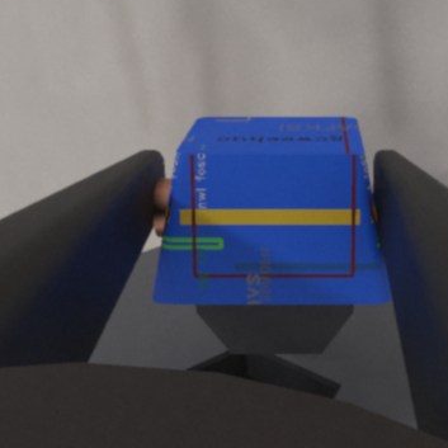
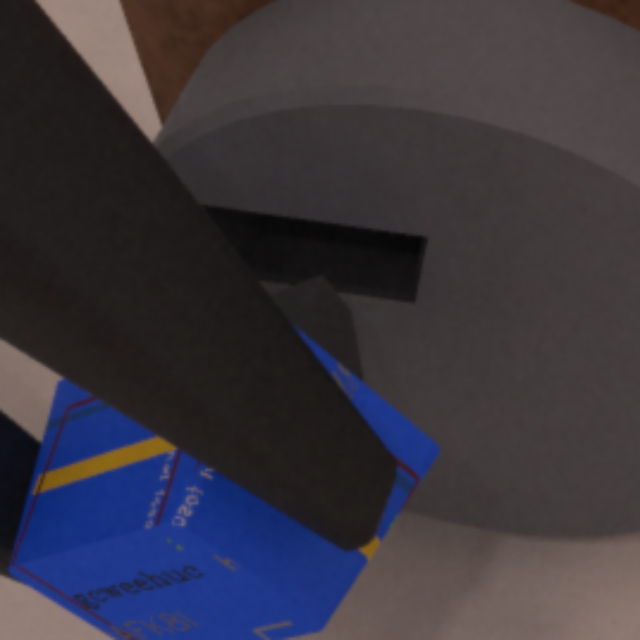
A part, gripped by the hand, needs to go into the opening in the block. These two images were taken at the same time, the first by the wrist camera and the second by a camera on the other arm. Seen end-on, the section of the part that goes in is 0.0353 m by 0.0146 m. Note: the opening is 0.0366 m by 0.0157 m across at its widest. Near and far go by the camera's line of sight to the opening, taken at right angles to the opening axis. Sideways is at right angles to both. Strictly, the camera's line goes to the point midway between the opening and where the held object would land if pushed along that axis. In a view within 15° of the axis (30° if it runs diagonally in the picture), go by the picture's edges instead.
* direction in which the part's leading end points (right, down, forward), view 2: [0.17, -0.73, 0.66]
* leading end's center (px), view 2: [296, 308]
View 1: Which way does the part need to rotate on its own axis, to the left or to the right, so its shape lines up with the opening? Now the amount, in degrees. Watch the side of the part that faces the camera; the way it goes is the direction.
left, 36°
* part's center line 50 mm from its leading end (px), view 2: [172, 583]
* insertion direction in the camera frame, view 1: [0.00, 0.96, 0.29]
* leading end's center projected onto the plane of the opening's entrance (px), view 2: [316, 264]
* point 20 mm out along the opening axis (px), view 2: [273, 352]
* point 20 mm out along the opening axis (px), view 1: [268, 307]
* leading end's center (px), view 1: [277, 343]
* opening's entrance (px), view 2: [317, 255]
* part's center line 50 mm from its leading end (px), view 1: [274, 144]
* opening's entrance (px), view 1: [269, 380]
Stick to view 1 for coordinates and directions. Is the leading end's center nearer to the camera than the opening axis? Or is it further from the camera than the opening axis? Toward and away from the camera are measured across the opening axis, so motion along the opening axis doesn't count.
further
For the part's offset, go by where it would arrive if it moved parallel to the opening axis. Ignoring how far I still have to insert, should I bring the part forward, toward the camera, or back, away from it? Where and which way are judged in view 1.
I should bring it forward.
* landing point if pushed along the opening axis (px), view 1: [278, 376]
